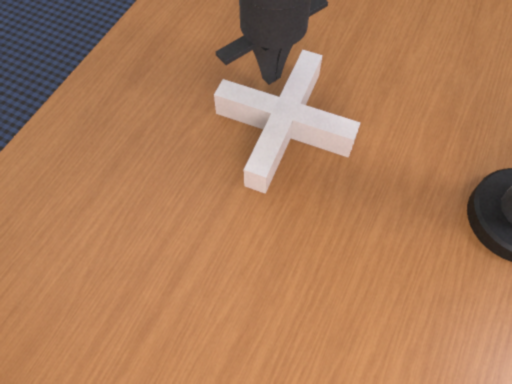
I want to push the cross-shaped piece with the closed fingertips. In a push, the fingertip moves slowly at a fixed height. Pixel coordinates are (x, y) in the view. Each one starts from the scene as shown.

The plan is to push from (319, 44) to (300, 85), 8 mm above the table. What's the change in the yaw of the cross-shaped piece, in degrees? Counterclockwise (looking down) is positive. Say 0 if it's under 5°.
0

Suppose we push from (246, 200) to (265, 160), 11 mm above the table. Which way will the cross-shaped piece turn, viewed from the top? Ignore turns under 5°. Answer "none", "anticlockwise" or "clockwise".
none

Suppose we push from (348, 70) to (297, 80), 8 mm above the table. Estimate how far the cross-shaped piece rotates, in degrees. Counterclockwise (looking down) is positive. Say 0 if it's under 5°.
19

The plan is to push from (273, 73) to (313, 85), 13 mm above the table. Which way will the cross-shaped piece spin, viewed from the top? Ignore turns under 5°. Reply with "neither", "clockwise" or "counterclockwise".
clockwise

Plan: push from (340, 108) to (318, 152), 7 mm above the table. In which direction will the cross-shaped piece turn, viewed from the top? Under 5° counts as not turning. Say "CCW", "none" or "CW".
CW

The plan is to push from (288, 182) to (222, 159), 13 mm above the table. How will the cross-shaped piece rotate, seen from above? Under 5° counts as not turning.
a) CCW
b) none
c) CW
c

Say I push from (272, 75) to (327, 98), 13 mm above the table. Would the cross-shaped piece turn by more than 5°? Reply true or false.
true

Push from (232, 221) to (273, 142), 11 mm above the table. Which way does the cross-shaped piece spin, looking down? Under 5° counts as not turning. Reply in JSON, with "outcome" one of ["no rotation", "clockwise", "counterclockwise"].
{"outcome": "no rotation"}

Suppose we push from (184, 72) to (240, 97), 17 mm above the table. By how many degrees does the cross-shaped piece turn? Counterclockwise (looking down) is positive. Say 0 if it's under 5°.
0
